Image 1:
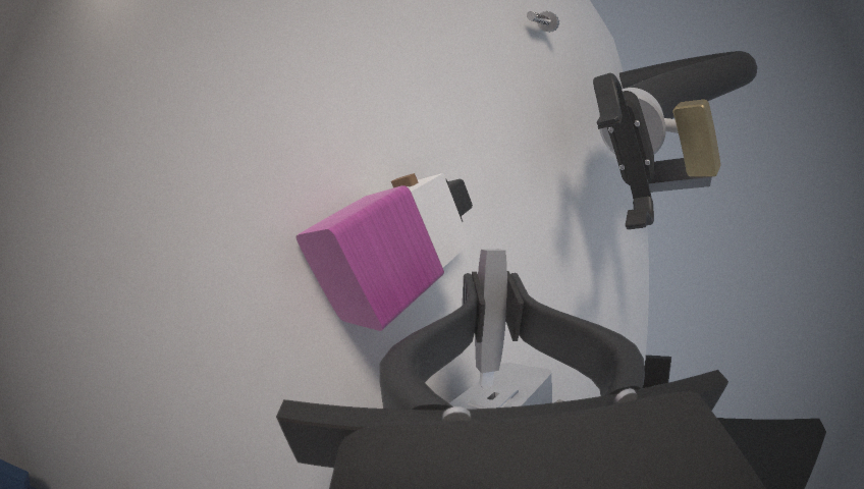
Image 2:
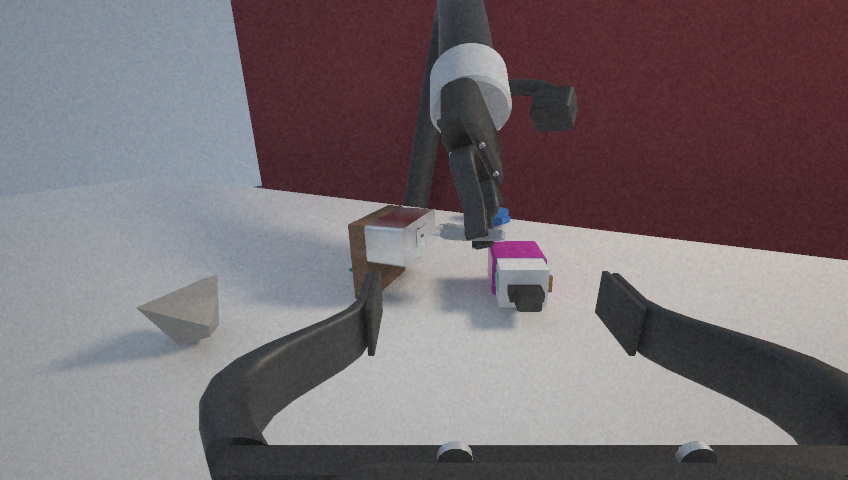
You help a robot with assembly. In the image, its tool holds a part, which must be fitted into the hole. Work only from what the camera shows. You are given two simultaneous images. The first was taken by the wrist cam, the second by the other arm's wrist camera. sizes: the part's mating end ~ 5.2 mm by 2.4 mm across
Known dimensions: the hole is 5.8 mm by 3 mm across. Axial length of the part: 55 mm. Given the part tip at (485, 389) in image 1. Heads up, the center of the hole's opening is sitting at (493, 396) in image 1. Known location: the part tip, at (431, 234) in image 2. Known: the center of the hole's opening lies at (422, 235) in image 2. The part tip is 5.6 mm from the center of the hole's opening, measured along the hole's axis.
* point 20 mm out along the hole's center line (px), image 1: (488, 353)
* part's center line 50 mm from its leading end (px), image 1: (492, 263)
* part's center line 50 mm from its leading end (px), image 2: (496, 234)
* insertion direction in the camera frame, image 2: [-0.92, -0.09, 0.37]
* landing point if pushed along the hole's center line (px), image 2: (424, 233)
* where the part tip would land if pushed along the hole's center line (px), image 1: (487, 401)
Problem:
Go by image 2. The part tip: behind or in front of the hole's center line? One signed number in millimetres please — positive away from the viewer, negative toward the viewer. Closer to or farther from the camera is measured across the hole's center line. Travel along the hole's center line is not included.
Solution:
3.9
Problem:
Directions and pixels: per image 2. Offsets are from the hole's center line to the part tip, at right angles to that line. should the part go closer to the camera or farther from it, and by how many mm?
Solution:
closer to the camera, 3.9 mm
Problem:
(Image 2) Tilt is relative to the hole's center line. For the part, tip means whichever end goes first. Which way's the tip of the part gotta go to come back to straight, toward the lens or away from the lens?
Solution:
Toward
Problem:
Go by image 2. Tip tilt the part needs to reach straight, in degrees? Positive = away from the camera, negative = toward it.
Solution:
-8.8°
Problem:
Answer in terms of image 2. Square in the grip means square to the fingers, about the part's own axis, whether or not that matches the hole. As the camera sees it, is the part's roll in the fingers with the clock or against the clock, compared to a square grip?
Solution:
against the clock
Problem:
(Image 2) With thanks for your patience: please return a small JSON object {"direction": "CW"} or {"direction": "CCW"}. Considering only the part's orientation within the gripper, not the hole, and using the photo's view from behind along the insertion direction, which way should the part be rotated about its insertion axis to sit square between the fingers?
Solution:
{"direction": "CW"}
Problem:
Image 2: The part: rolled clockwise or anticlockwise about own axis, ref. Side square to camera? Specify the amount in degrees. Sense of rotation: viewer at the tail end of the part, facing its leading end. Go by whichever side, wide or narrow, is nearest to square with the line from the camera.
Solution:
Hard to tell from this view: probably between 57.0° clockwise and 9.0° anticlockwise. A closer look or another angle would help.
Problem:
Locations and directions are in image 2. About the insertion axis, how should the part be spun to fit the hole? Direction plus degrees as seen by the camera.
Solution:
CCW 31.2°
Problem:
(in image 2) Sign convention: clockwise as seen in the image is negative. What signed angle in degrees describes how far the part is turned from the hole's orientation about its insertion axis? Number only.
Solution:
-31.2
